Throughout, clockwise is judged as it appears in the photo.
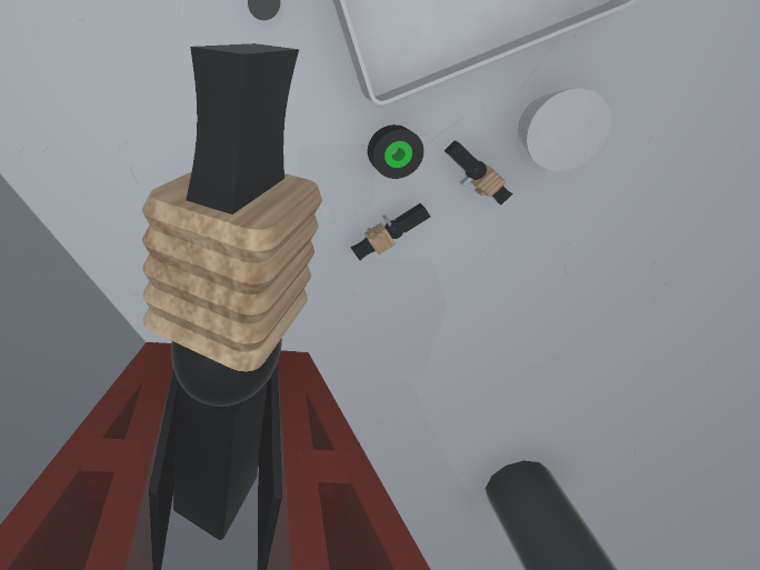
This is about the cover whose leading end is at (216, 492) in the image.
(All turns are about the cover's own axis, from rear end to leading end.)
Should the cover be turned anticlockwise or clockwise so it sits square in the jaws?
Anticlockwise
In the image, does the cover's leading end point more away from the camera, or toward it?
Away
